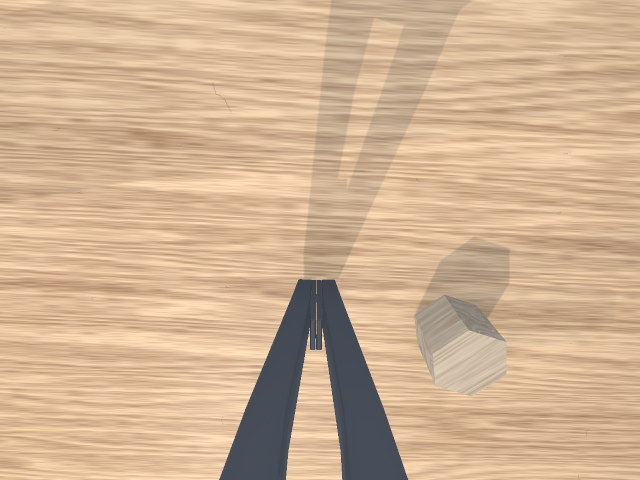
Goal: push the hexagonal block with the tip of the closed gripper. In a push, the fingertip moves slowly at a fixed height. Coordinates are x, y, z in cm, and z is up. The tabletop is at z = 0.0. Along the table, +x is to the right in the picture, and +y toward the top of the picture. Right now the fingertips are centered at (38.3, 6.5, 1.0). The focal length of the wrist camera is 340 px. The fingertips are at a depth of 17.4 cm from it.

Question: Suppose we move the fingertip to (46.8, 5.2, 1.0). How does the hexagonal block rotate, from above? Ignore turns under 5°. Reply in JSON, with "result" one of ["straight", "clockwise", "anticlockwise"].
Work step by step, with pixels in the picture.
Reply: The push goes from (316, 292) to (477, 313).
In the picture, it goes mostly right.
The center of mass is at (457, 343). Projected to the push's height, it's at (452, 336).
The push's line passes above the center of mass.
Pushing right, above the center of mass, turns it clockwise.
Answer: {"result": "clockwise"}
